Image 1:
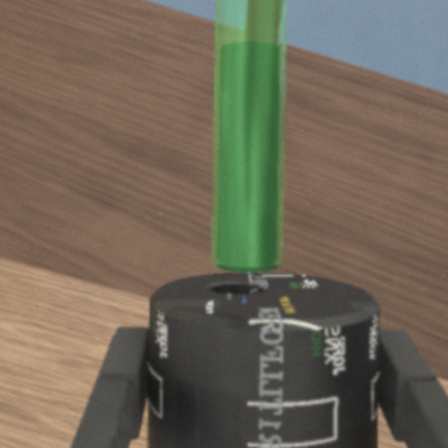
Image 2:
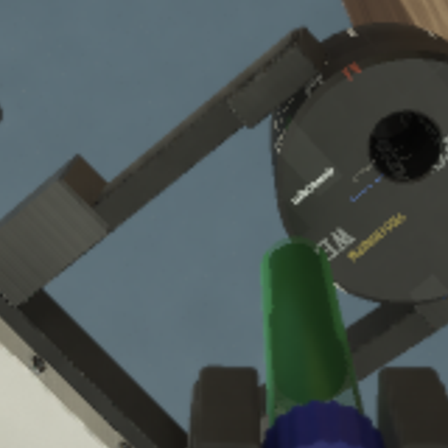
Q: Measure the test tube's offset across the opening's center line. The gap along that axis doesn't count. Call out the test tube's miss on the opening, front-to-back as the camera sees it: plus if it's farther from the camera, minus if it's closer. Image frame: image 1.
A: -34 mm
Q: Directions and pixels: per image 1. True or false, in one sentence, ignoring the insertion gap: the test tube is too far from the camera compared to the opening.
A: False, it is not too far from the camera.
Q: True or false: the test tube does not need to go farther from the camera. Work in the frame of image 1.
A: False
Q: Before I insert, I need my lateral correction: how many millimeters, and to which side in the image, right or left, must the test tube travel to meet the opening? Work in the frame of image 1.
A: 2 mm, left
